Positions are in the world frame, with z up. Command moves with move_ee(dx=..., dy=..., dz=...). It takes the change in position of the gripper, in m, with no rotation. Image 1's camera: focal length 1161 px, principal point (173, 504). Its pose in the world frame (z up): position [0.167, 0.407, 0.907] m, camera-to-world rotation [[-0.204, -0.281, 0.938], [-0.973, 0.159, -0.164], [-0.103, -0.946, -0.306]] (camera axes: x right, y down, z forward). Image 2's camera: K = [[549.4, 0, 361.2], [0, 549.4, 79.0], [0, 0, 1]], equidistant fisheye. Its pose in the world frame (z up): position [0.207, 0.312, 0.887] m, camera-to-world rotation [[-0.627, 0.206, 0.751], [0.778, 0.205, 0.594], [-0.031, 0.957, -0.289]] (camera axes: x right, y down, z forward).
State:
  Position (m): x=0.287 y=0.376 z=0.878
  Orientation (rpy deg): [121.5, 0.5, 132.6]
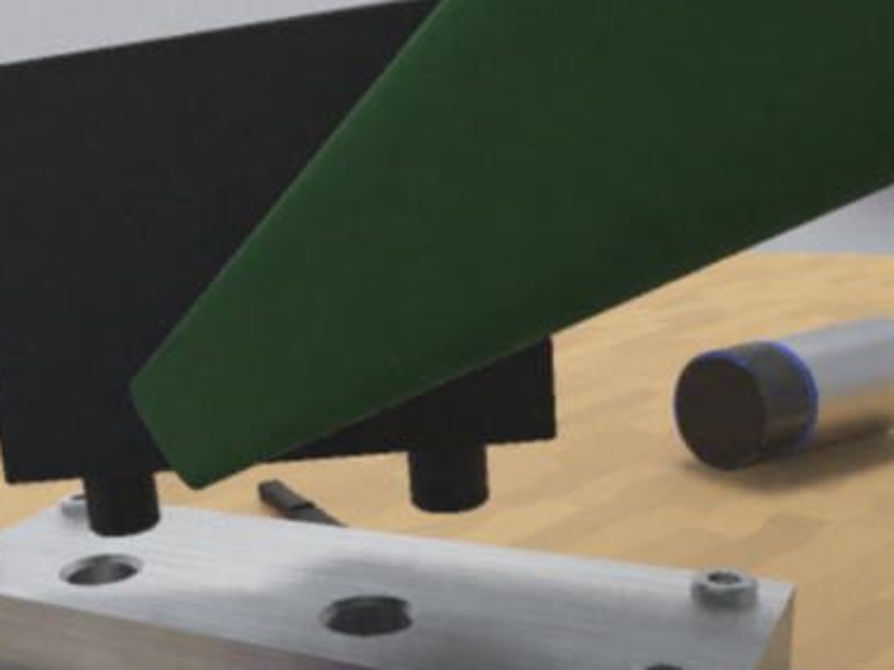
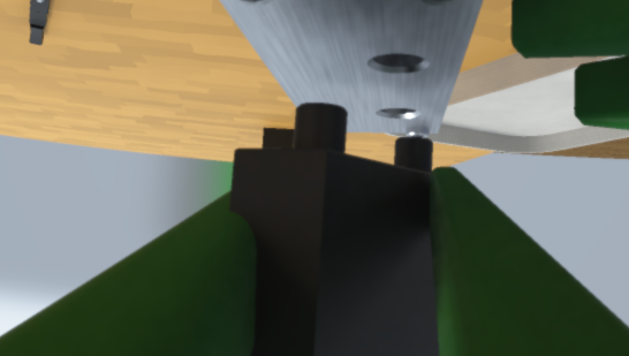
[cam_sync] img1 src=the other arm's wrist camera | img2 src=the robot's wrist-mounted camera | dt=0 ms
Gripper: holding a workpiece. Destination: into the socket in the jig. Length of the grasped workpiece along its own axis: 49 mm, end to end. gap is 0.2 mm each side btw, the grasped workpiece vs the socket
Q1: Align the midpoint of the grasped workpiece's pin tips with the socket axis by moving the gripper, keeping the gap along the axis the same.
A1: move_ee(dx=0.001, dy=0.007, dz=0.000)
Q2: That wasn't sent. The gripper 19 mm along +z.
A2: move_ee(dx=0.000, dy=0.000, dz=0.019)
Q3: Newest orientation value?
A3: [121.5, 0.5, 132.6]
